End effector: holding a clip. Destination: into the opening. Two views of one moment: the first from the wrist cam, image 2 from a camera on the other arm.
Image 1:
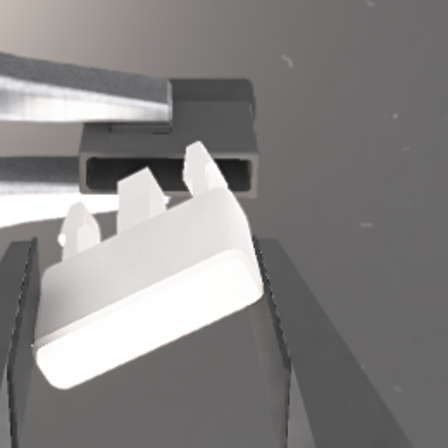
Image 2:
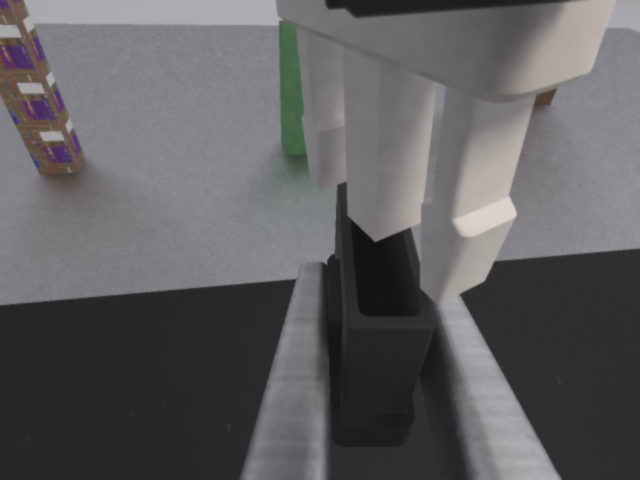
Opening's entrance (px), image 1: (168, 174)
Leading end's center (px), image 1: (141, 187)
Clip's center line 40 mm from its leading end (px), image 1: (145, 298)
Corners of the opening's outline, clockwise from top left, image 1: (85, 157), (252, 159), (251, 192), (86, 190)
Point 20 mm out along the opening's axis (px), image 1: (168, 227)
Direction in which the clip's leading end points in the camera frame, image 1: [0.01, -0.30, 0.95]
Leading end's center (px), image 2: (383, 221)
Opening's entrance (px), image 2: (376, 226)
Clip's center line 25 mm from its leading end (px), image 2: (391, 30)
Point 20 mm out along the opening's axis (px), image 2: (390, 110)
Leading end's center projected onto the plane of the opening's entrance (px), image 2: (379, 251)
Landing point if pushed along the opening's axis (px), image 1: (142, 173)

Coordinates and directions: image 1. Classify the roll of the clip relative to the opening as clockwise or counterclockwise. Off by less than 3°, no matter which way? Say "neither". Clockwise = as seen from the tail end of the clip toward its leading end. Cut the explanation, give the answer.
Counterclockwise

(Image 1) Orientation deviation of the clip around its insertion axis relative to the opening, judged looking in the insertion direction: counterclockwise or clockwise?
counterclockwise

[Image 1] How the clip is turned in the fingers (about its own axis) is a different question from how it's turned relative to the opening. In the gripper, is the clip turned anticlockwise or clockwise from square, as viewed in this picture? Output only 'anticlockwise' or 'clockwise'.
anticlockwise

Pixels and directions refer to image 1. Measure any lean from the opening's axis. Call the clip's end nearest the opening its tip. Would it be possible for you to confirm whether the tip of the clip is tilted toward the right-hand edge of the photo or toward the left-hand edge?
It is tilted toward the left-hand edge.

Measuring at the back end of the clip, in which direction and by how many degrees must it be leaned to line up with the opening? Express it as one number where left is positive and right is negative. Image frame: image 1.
+2°

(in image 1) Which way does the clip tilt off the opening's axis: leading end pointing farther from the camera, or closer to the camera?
Farther

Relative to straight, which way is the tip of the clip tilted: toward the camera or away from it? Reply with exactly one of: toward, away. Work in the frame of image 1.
away

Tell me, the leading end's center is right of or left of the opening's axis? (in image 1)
Left

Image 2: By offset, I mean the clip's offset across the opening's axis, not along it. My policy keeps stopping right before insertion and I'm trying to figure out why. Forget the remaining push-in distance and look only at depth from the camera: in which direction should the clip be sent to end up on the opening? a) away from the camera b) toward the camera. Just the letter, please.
a

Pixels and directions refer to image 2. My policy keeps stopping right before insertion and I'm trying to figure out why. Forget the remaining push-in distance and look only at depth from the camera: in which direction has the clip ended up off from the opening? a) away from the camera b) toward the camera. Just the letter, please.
b
